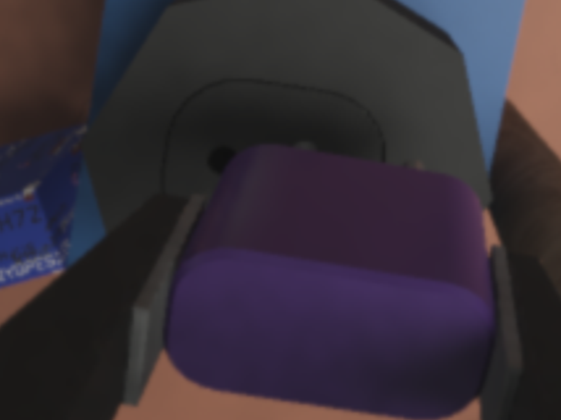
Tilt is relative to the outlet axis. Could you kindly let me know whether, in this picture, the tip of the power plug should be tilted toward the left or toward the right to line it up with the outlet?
The tip should be tilted toward the left.

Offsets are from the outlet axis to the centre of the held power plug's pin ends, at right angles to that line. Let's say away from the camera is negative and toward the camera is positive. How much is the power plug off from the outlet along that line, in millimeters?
+5.8 mm

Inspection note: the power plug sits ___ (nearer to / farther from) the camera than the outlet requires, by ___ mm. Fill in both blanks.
Nearer to, 5.8 mm

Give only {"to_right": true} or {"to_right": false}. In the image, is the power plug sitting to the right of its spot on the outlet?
{"to_right": true}

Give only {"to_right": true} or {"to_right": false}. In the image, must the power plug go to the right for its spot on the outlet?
{"to_right": false}

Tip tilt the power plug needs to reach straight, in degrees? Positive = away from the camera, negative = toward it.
+8°
